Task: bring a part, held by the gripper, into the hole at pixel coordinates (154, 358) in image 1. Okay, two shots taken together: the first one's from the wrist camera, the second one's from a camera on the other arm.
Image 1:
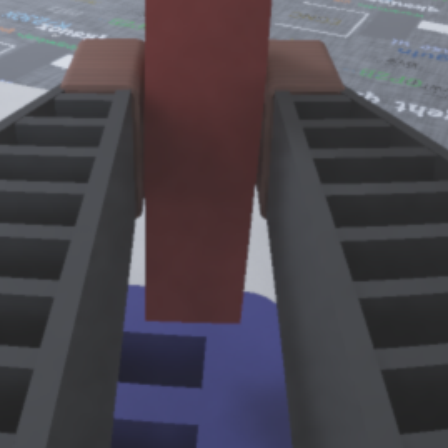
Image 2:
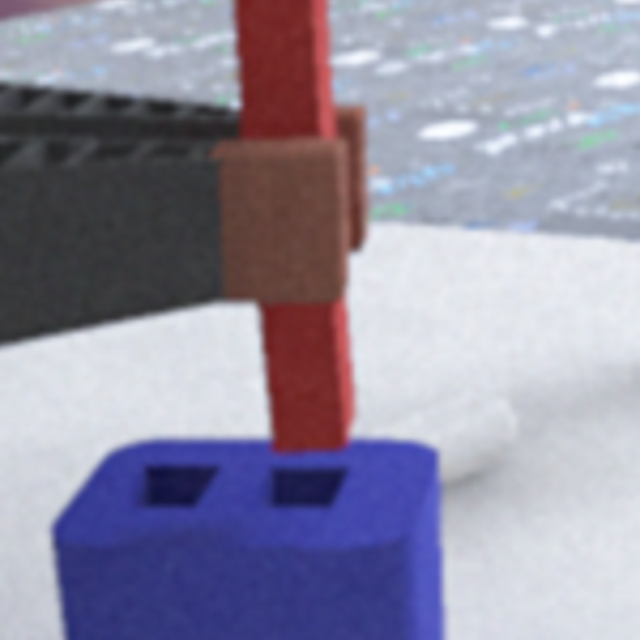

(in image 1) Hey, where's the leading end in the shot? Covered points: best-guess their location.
(193, 303)
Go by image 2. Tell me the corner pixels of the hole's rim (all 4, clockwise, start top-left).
(271, 466), (351, 466), (331, 508), (248, 507)
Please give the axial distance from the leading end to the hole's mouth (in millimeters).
9.6 mm
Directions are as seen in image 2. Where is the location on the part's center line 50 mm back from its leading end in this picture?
(285, 66)
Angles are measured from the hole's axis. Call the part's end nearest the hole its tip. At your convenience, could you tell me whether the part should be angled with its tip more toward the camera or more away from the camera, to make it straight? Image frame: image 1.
Toward
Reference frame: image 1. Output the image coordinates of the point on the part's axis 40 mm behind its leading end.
(204, 76)
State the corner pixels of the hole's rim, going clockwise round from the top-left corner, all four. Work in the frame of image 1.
(111, 330), (206, 336), (201, 388), (99, 380)
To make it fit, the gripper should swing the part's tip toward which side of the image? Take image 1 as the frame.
Right
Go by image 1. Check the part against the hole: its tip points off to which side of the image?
Left
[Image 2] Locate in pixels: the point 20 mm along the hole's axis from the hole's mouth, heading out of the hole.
(293, 348)
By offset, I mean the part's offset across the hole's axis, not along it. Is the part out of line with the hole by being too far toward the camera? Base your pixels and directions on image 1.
No
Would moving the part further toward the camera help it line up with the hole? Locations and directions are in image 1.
Yes
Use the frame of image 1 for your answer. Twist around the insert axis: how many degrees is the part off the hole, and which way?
4°, counterclockwise
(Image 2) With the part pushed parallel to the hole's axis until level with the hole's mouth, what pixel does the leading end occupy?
(319, 502)
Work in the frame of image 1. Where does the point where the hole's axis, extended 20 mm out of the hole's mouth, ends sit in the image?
(151, 266)
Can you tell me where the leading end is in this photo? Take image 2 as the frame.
(316, 435)
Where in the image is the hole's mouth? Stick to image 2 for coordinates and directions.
(300, 486)
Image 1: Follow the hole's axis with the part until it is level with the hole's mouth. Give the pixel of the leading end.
(192, 344)
